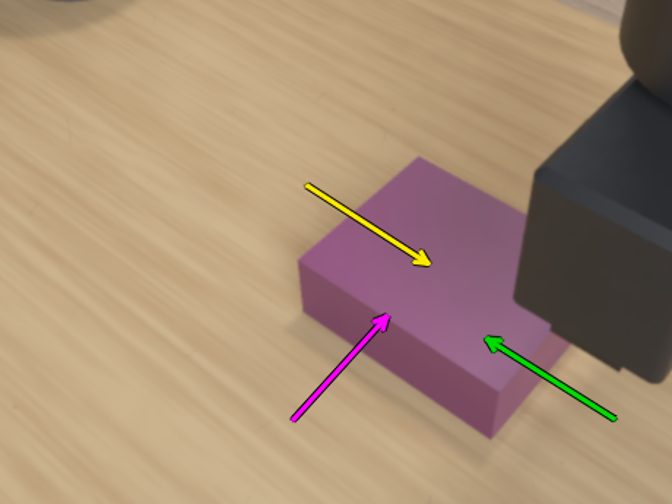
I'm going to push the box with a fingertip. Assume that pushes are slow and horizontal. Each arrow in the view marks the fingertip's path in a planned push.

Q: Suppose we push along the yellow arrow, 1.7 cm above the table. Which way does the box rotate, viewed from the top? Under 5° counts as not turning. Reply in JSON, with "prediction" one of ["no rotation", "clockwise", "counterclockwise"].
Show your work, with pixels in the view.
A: The push goes from [307, 185] to [427, 263].
In the view, it goes mostly right.
The center of mass is at [452, 287]. Projected to the push's height, it's at [452, 280].
The push's line passes through the center of mass.
Pushing right, through the center of mass, slides it with almost no turn.
Answer: {"prediction": "no rotation"}
